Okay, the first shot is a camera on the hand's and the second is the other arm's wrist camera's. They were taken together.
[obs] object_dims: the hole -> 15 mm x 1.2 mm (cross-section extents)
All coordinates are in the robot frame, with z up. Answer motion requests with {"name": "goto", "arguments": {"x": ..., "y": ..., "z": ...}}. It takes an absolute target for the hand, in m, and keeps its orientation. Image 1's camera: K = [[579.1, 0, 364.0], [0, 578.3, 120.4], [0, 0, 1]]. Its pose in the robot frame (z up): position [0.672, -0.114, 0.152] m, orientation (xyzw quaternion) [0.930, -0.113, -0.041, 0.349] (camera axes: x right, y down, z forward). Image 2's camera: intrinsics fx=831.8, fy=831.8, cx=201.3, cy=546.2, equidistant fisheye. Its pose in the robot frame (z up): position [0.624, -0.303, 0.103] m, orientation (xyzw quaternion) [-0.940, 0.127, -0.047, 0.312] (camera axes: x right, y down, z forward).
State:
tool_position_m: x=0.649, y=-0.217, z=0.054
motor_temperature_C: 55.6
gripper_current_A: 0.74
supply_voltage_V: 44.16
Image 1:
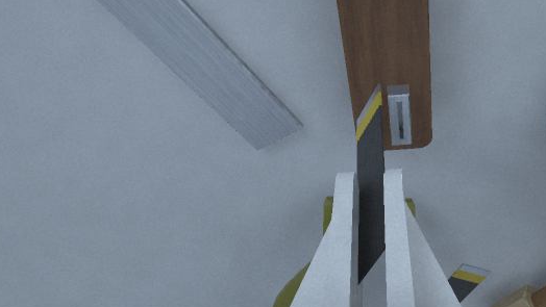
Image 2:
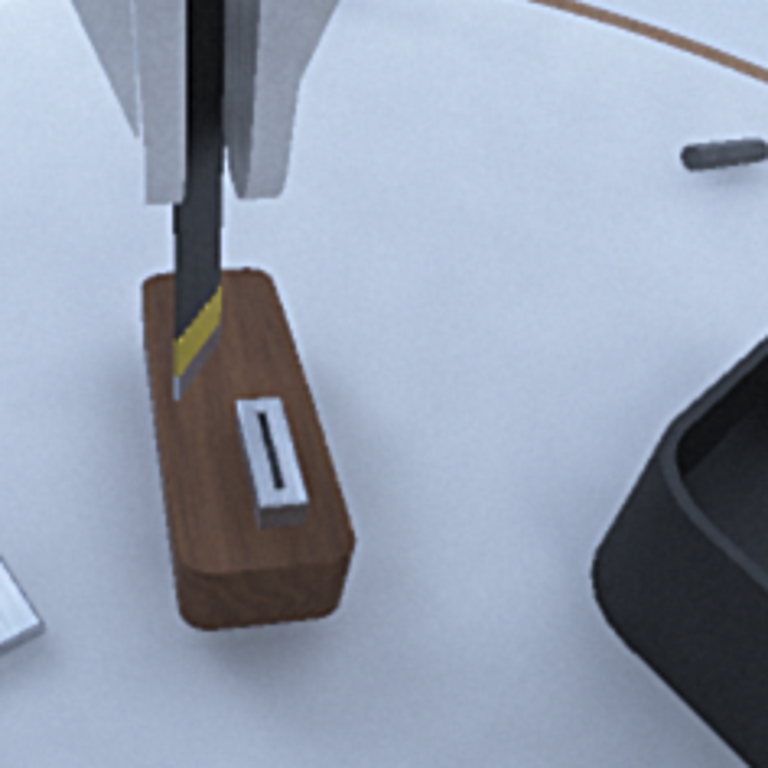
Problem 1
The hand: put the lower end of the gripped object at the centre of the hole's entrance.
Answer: {"name": "goto", "arguments": {"x": 0.656, "y": -0.230, "z": 0.049}}
